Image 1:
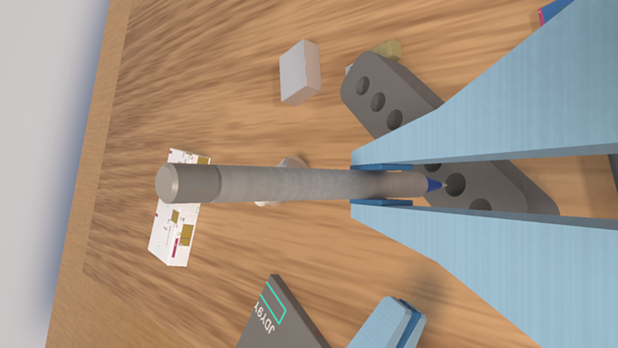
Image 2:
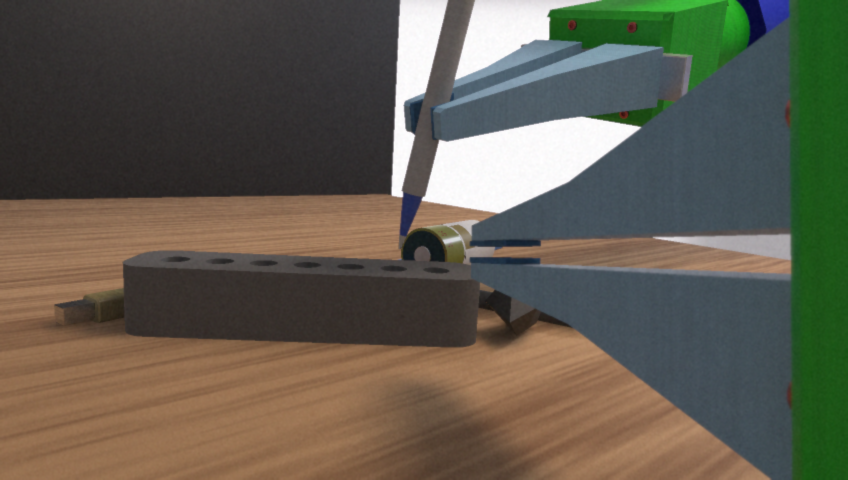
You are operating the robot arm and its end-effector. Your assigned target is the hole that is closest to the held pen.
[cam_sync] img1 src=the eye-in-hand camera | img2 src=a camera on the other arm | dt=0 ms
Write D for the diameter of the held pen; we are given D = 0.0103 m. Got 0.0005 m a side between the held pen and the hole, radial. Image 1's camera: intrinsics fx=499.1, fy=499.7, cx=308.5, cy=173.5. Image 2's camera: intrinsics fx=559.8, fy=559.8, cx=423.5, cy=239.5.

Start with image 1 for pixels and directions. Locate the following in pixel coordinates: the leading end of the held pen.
[446, 185]
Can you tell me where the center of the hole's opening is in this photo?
[455, 184]
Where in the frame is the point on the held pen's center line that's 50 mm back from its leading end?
[379, 184]
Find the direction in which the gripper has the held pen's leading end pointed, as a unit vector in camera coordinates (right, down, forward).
[0.70, 0.02, 0.72]
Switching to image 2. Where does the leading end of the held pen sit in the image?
[399, 248]
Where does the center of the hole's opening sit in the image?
[393, 268]
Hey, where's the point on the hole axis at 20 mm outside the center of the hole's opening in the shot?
[395, 221]
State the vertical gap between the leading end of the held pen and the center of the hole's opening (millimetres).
8.5 mm
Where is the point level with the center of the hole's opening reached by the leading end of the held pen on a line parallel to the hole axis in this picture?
[398, 268]
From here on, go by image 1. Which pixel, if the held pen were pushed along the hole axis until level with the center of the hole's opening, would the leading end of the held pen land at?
[457, 188]
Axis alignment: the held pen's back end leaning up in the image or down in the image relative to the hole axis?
down
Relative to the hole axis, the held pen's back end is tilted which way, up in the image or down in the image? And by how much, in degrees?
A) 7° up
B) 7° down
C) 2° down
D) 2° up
B
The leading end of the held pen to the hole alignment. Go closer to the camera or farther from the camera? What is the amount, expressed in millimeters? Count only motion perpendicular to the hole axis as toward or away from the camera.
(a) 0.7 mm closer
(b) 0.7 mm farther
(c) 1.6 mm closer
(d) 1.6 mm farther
d
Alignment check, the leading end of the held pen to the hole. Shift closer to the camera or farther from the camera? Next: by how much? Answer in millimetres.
farther, 1.6 mm
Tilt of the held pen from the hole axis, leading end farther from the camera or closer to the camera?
farther
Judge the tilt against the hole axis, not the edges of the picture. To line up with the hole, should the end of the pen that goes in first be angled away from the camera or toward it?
toward
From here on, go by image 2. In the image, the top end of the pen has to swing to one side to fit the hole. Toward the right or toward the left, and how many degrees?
Toward the left, 11°
